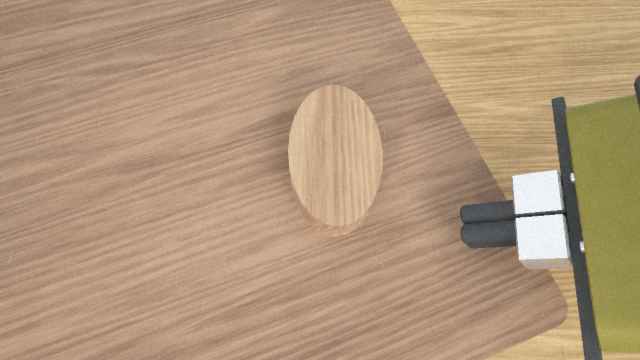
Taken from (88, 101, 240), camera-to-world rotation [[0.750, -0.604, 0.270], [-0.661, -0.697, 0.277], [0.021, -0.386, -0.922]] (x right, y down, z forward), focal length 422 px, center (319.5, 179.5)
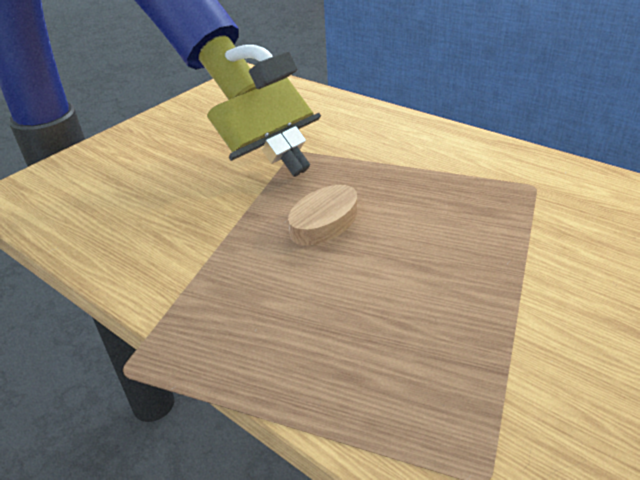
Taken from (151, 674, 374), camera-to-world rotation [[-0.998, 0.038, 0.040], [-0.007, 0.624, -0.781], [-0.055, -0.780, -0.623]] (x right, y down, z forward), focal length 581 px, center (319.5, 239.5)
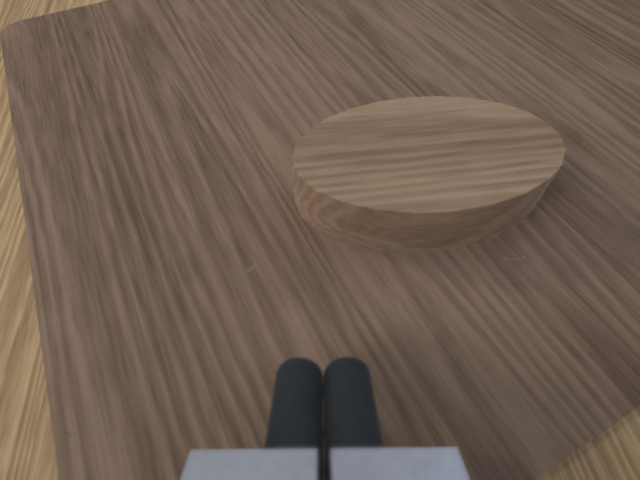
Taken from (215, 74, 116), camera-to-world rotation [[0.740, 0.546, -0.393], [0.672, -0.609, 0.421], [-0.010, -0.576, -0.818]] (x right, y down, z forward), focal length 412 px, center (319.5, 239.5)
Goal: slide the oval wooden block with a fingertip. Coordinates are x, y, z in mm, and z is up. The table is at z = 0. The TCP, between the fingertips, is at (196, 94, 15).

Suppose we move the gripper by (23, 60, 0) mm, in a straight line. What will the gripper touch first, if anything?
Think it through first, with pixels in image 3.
Path of the gripper's tip: (323, 388) to (528, 280)
Height above the table: 15 mm to 15 mm
Nothing is in the way.
Answer: Nothing

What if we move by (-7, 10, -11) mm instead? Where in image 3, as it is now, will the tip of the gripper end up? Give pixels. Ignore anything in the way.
(328, 356)
